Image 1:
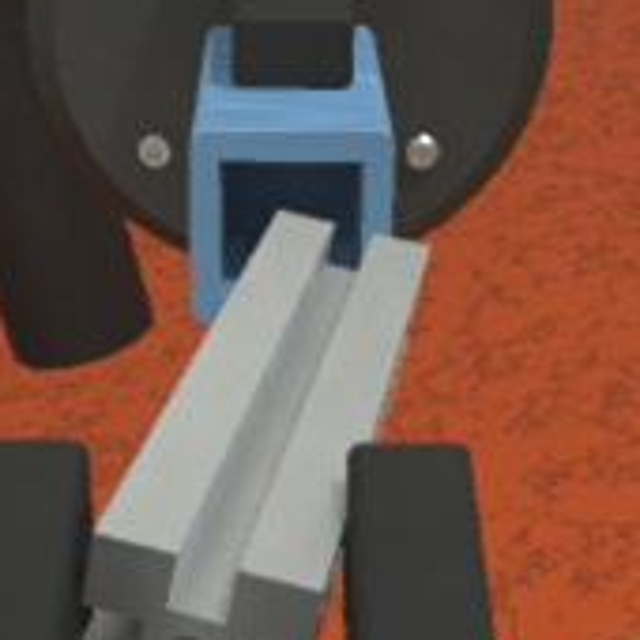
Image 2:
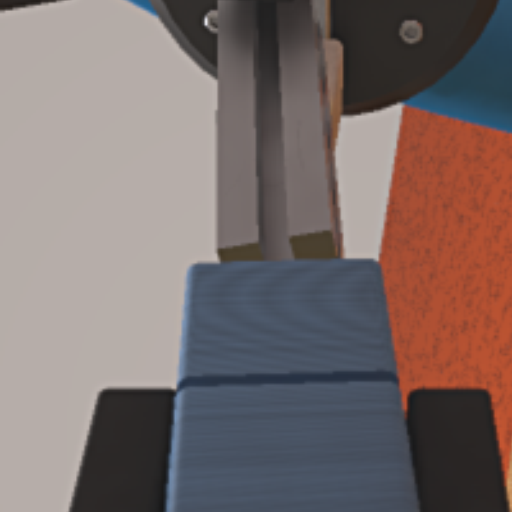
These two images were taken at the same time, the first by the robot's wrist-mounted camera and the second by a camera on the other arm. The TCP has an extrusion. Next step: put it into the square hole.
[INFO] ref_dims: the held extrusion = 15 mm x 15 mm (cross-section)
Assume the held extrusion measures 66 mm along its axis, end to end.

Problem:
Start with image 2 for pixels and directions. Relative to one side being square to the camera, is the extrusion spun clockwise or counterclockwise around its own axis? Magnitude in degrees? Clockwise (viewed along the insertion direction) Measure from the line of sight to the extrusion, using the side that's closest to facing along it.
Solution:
clockwise, 9.5°

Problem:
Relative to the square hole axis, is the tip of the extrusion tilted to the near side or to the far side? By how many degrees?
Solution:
far side, 10.1°

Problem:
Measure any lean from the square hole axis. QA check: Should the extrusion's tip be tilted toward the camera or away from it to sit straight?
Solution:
The tip should be tilted 10.1° toward the camera.

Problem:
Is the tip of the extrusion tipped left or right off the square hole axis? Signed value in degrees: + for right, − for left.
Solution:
0.5

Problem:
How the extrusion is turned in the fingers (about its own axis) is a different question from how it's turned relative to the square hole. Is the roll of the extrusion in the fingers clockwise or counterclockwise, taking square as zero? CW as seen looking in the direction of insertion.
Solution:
clockwise

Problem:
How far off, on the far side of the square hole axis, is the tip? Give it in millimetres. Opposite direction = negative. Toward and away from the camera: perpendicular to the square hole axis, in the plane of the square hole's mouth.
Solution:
4.6

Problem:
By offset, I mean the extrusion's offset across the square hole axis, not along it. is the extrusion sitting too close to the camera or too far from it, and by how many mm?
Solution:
too far from the camera, 4.6 mm

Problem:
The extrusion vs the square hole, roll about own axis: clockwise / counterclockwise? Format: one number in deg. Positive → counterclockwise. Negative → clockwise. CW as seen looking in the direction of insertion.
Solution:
-10.3

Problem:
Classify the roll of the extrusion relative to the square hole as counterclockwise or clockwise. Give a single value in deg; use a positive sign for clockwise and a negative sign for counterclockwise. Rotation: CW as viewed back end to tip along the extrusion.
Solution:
10.3

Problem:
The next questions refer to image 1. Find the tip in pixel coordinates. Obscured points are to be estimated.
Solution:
[338, 299]

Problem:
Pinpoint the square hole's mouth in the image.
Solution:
[290, 230]

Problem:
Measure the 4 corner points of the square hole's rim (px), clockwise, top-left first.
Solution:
[219, 160], [364, 161], [359, 297], [220, 296]

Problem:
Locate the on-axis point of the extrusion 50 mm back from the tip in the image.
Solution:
[238, 539]

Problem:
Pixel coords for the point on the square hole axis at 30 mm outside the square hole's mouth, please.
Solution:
[292, 336]

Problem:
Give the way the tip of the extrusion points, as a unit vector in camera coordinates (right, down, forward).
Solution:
[0.20, -0.44, 0.87]

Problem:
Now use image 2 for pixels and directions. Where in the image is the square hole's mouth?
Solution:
[286, 341]

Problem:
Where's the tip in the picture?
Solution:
[285, 282]

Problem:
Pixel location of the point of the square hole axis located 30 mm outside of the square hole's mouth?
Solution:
[282, 215]

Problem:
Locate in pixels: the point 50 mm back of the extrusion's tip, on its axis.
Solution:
[275, 70]

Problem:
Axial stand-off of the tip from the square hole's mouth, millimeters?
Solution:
20.3 mm

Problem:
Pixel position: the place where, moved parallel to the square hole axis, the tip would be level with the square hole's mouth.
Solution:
[288, 373]

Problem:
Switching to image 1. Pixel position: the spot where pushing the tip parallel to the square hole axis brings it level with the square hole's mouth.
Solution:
[333, 231]

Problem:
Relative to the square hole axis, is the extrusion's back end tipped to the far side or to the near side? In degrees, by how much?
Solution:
near side, 1.1°
